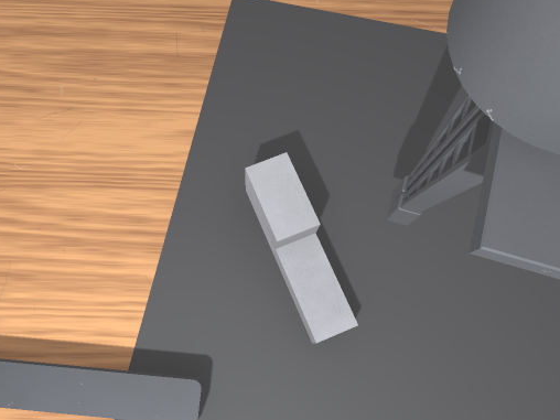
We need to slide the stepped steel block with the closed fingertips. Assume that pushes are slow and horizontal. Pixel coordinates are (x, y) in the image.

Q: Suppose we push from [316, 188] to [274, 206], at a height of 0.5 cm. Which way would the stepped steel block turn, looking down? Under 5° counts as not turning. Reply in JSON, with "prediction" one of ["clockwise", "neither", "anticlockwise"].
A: {"prediction": "anticlockwise"}
